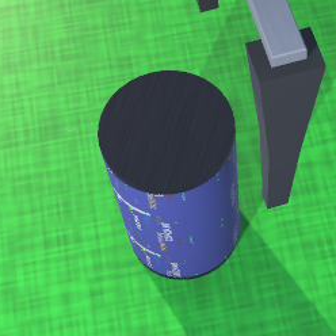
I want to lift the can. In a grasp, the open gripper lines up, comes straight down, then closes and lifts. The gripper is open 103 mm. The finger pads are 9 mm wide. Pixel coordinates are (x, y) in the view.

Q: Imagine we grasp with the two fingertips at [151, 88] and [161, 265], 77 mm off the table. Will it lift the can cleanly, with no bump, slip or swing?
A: Yes
